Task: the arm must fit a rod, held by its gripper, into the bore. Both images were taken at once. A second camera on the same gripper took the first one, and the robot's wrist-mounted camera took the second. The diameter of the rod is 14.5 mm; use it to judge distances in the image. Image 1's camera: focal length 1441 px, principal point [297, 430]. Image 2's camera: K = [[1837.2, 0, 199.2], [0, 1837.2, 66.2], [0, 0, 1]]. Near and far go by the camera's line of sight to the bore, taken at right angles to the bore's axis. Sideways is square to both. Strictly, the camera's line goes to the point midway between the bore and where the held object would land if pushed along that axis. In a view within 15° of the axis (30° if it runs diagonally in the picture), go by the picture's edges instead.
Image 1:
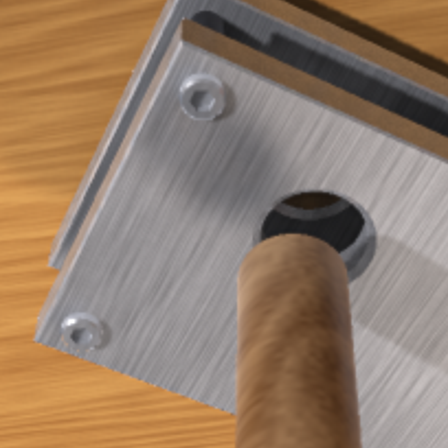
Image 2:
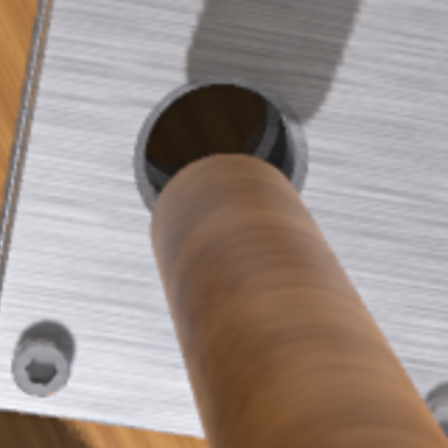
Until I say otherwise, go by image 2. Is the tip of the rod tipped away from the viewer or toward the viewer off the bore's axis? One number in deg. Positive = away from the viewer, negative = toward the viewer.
0
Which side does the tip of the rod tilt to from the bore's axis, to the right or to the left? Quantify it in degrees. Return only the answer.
0°
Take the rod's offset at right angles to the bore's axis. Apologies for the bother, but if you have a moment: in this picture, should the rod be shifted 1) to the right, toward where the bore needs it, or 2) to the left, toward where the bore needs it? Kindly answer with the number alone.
1
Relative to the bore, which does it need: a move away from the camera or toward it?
toward
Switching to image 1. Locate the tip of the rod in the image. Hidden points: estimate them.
[292, 271]
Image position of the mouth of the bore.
[314, 242]
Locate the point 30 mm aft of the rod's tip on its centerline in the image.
[297, 417]
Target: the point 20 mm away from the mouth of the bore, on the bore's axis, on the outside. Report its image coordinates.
[319, 328]
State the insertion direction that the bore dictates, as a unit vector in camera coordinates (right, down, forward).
[-0.02, -0.65, 0.76]
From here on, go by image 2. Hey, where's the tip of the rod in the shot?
[225, 223]
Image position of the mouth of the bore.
[221, 161]
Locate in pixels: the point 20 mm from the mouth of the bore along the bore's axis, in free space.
[248, 216]
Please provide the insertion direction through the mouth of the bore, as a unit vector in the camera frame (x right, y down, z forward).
[-0.11, -0.19, 0.98]
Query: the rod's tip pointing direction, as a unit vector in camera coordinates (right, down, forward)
[-0.11, -0.19, 0.98]
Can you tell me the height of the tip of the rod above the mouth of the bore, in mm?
9.5 mm
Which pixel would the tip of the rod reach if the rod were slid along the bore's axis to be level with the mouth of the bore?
[213, 196]
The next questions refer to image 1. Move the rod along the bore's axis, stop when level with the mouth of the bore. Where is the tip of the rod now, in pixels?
[290, 232]
